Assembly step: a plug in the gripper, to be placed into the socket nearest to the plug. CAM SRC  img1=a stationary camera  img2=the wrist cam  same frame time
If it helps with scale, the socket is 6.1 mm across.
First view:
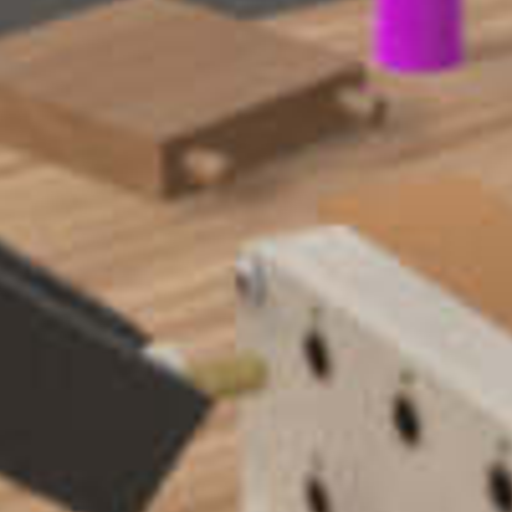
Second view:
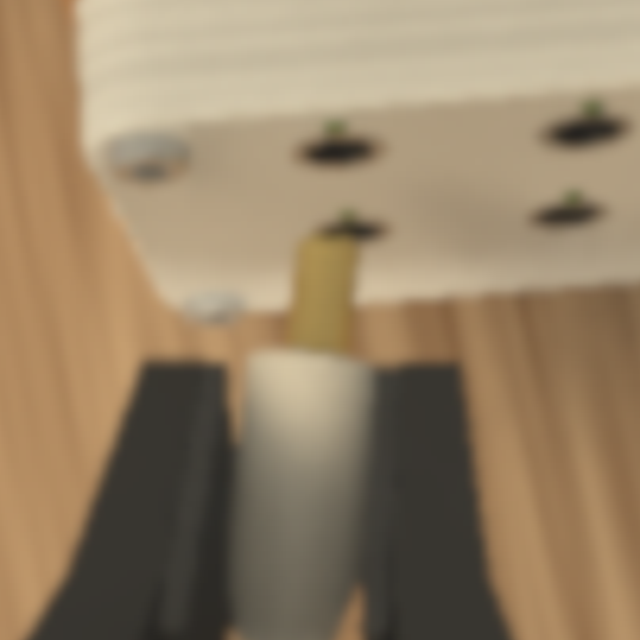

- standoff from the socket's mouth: 7 mm
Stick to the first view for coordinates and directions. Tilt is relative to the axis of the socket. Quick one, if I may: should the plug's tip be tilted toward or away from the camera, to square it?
Away
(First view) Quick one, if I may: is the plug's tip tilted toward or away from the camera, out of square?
Toward
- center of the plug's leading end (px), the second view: [329, 238]
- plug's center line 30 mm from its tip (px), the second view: [291, 592]
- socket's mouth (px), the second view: [339, 151]
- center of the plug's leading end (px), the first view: [263, 370]
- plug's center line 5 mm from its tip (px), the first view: [226, 379]
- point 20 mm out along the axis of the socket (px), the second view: [356, 381]
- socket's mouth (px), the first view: [317, 355]
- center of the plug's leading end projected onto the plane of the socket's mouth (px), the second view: [323, 157]
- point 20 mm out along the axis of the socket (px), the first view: [179, 390]
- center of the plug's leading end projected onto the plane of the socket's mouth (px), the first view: [312, 358]
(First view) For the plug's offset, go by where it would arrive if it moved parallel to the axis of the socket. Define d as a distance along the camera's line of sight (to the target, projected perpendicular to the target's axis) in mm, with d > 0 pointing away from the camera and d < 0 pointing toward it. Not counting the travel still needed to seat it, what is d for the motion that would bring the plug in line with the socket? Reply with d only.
-2
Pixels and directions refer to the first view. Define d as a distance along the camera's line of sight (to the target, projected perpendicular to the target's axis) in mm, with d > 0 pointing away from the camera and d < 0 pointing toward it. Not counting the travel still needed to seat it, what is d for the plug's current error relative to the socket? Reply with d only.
2
